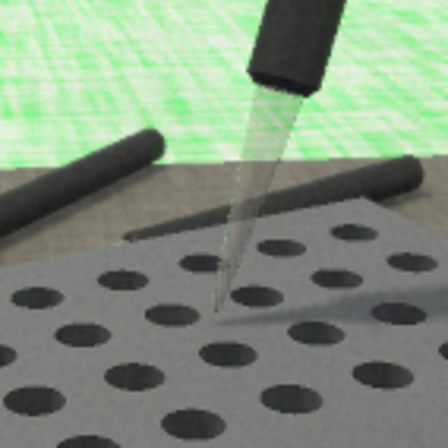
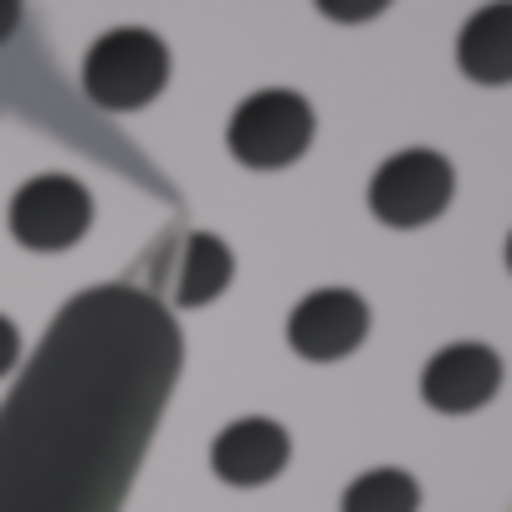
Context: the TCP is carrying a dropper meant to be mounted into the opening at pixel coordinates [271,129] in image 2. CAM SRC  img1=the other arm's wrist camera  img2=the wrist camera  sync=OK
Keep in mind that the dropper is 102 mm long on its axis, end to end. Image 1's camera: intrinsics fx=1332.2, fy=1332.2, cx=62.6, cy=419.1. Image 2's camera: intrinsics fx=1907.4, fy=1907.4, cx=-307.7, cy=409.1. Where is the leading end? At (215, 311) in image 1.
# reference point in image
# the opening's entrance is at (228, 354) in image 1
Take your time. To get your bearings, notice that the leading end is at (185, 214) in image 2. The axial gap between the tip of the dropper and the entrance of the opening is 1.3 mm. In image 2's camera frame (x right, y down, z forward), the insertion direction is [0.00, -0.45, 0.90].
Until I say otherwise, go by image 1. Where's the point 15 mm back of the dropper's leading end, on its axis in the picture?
(255, 174)
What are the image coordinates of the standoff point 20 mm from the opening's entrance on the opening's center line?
(239, 165)
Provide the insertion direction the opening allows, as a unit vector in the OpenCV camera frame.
[0.00, 0.88, 0.48]
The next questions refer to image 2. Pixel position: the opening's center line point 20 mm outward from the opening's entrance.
(364, 237)
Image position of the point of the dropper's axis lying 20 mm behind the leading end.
(131, 317)
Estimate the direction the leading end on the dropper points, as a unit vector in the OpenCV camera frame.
[0.38, -0.39, 0.84]
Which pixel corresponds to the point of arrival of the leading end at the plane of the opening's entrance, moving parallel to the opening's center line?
(180, 207)
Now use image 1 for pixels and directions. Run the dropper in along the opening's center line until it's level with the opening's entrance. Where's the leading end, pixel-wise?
(214, 322)
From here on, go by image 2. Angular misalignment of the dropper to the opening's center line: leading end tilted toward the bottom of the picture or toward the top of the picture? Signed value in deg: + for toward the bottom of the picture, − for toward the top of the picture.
1
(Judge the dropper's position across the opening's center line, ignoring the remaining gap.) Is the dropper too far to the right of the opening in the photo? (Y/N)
N
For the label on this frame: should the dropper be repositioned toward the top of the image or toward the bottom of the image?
Top
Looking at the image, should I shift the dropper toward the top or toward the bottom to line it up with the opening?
Shift it toward the top of the image.
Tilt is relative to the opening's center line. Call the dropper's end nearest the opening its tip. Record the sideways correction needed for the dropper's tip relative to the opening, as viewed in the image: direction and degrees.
Left, 22°
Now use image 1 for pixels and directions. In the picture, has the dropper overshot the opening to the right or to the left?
It has overshot to the left.
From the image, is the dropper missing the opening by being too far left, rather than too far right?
Yes
